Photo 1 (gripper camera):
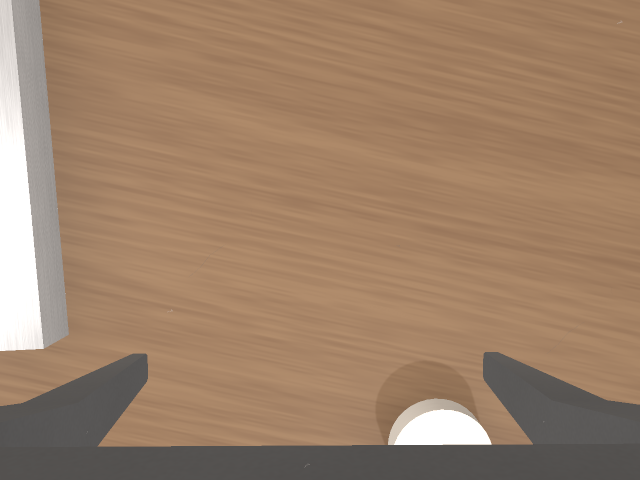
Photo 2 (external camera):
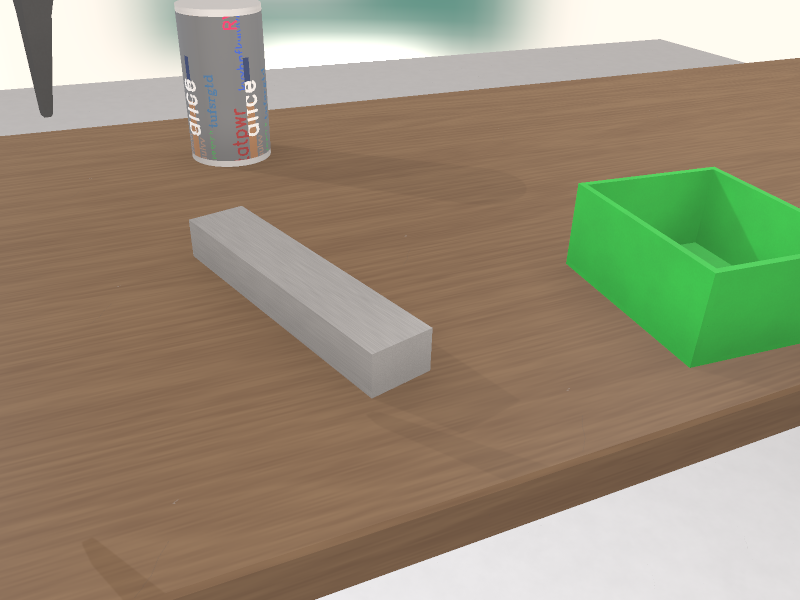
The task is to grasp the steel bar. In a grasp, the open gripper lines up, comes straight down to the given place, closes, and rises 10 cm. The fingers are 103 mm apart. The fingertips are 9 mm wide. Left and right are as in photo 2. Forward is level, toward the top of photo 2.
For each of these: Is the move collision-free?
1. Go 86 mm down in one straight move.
Yes
